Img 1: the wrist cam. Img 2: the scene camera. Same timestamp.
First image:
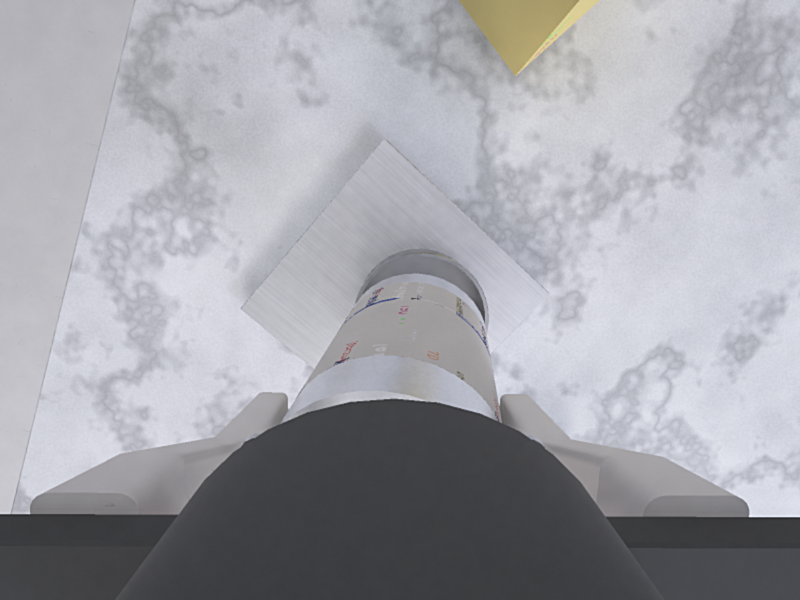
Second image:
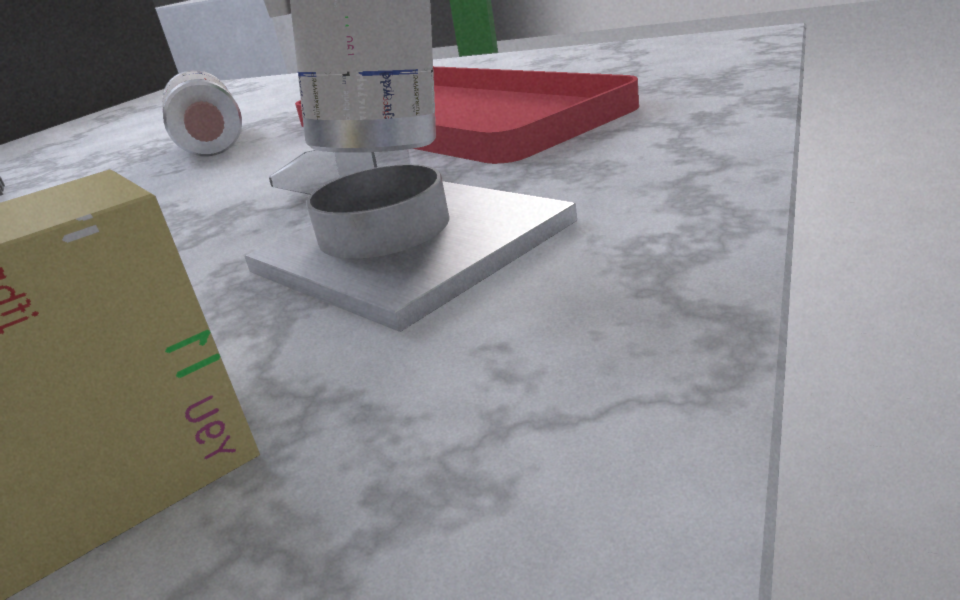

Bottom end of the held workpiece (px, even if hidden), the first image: (416,338)
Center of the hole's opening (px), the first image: (420,320)
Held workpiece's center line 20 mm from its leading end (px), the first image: (410,364)
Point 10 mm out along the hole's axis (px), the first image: (422,327)
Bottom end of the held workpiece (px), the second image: (372,144)
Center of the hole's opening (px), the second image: (373,187)
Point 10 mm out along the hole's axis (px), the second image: (368,163)
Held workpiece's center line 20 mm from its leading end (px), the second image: (368,91)
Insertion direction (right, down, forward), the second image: [0.16, 0.87, 0.47]
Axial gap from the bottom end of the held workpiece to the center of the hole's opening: 17 mm
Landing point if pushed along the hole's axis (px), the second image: (381,183)
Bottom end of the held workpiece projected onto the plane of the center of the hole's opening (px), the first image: (414,327)

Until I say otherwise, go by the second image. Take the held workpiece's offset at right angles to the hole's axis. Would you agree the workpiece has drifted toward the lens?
No

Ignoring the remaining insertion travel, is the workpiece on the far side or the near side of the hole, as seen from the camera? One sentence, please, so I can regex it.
It is on the far side.

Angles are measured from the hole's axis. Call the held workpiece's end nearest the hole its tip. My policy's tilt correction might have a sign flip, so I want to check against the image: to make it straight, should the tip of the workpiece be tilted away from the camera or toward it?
The tip should be tilted away from the camera.

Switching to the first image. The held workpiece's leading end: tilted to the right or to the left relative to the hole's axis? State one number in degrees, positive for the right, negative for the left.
+7

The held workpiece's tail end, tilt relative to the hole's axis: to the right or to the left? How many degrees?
7° left
